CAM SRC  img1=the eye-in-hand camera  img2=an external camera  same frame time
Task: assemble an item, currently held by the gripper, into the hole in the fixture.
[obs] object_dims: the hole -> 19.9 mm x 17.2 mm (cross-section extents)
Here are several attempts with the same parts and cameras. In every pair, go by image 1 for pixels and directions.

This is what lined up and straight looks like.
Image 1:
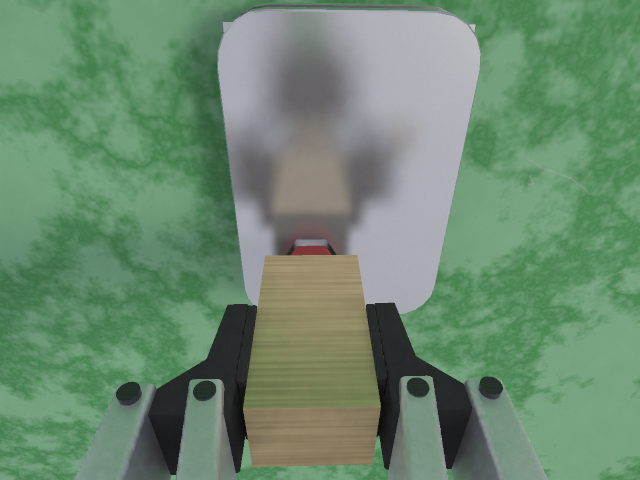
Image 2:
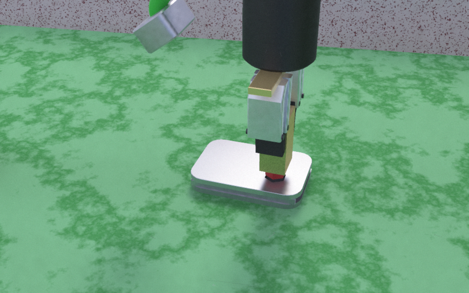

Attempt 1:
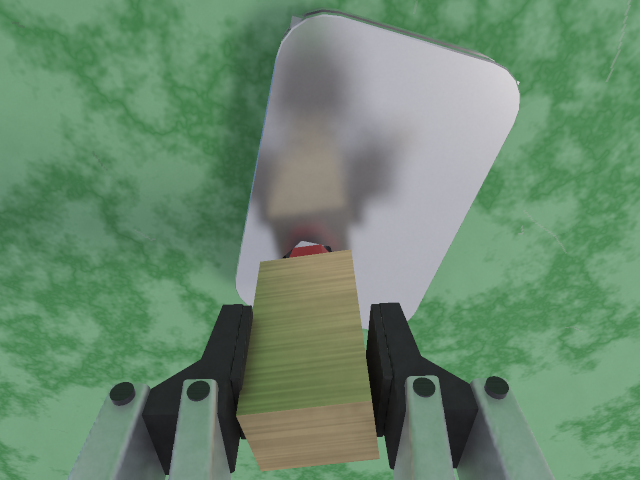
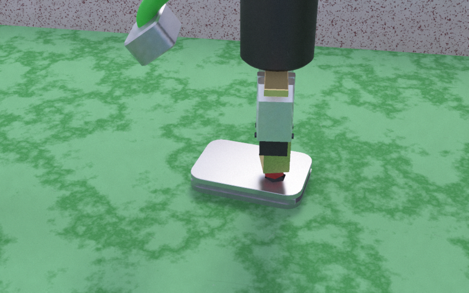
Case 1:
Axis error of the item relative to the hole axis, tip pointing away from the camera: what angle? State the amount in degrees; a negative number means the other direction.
0.0

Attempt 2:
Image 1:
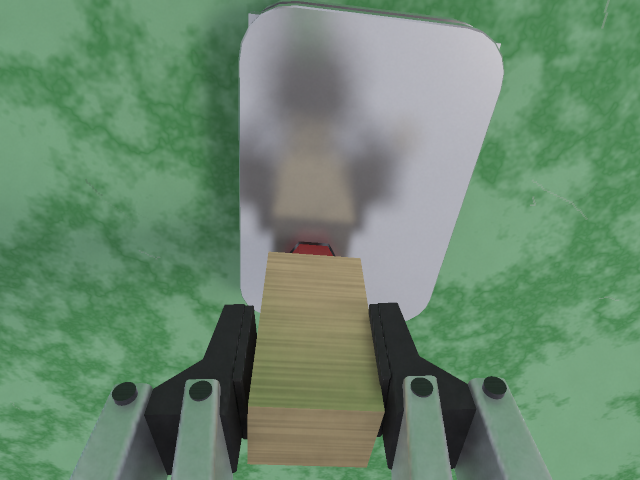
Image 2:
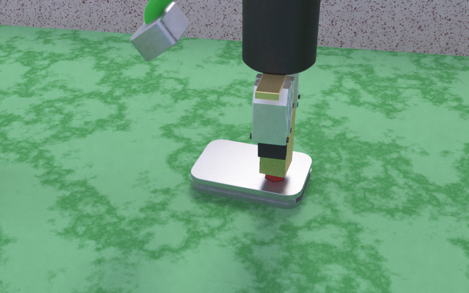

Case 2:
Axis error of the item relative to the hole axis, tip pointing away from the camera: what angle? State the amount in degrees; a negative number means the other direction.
-0.4

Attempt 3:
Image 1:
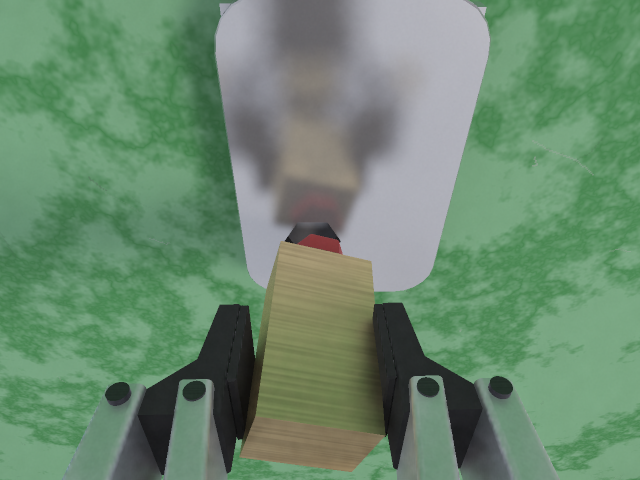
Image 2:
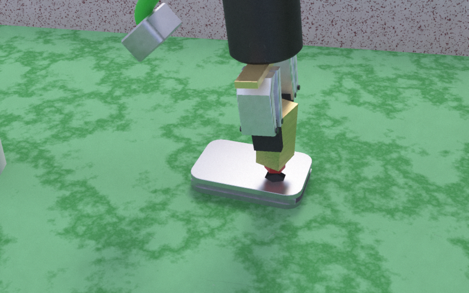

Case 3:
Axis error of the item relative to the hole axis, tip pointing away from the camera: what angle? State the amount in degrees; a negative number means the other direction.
-1.0
